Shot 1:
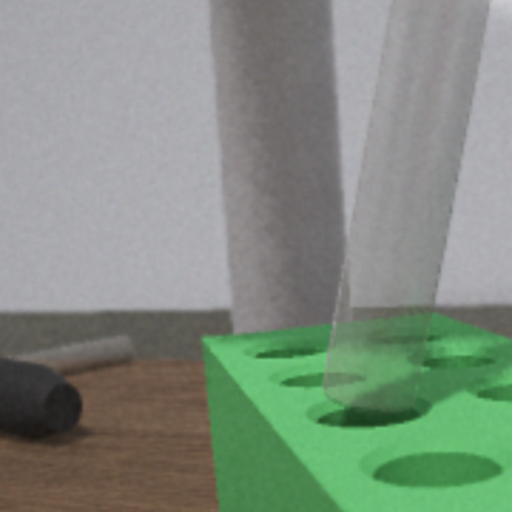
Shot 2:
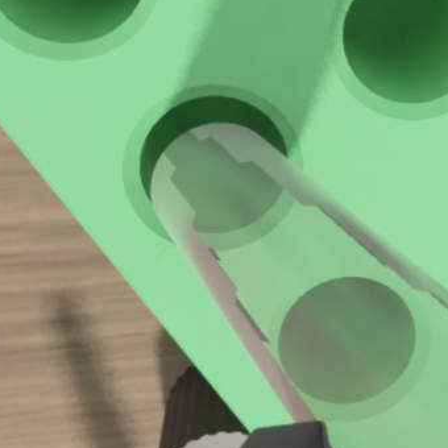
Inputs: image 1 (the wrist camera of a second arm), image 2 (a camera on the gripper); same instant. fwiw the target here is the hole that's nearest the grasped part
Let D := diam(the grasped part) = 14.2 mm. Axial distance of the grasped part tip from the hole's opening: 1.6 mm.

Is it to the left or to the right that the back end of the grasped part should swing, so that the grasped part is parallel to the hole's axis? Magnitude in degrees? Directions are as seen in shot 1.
Left, 13.2 deg
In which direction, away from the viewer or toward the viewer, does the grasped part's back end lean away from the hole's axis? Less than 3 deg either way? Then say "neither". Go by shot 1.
neither
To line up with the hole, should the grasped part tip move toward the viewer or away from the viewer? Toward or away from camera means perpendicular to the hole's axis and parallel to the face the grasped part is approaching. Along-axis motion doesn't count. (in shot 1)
Away
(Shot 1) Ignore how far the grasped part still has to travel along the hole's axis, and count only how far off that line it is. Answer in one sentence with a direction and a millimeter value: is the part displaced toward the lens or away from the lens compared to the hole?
It is displaced 1 mm toward the lens.
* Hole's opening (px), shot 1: (368, 409)
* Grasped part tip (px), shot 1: (367, 401)
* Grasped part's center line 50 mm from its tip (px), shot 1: (428, 71)
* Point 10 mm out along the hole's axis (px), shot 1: (365, 345)
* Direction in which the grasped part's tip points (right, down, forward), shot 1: [-0.18, 0.97, 0.14]
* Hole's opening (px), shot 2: (214, 169)
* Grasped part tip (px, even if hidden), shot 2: (215, 183)
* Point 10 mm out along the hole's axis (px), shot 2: (211, 194)
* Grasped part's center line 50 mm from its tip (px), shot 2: (346, 326)
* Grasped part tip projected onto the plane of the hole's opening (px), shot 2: (216, 179)
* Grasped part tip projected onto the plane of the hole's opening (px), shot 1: (367, 411)
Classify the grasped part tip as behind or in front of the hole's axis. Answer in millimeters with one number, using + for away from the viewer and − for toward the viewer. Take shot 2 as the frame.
1
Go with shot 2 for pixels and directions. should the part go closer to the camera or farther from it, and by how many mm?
closer to the camera, 1 mm
